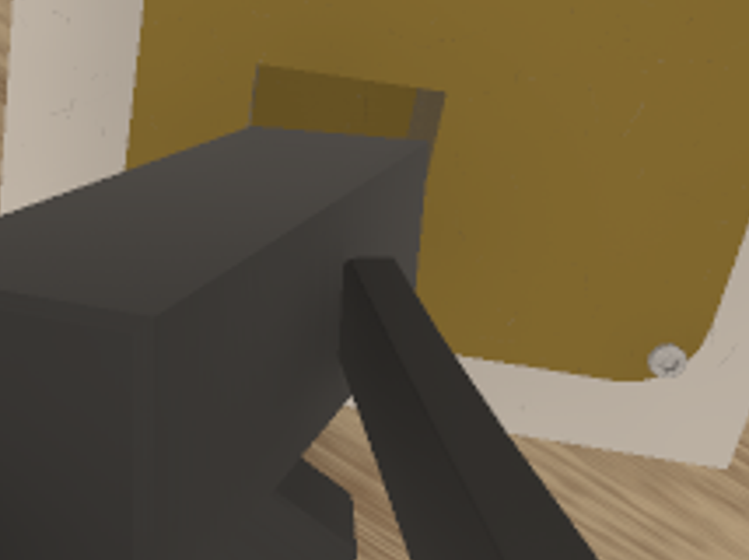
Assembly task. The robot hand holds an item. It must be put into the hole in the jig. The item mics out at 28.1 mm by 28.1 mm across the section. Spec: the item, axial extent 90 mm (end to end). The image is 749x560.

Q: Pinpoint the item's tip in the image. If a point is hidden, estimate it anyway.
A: [333, 221]
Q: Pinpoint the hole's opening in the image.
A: [333, 170]
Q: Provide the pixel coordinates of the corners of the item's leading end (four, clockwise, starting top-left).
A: [260, 133], [422, 147], [407, 311], [254, 287]
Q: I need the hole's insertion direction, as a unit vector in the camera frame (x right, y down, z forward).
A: [0.11, -0.37, 0.92]
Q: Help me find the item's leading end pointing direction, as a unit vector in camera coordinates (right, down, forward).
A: [0.44, -0.30, 0.85]
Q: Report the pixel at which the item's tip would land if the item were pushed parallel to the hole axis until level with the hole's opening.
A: [331, 200]
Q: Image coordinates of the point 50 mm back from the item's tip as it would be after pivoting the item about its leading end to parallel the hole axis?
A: [347, 345]
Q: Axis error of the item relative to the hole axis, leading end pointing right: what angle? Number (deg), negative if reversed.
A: 20
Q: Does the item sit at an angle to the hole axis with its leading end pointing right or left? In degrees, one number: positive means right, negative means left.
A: 20
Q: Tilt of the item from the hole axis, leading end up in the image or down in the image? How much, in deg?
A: down, 2 degrees
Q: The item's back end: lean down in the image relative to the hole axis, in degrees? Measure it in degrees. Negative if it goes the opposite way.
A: -2
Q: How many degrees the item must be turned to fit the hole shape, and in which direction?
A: 7° clockwise
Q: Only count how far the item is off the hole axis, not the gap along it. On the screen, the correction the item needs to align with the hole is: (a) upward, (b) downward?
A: (a) upward
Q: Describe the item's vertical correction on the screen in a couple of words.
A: Move it up
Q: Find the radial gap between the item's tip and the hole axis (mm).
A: 5.2 mm
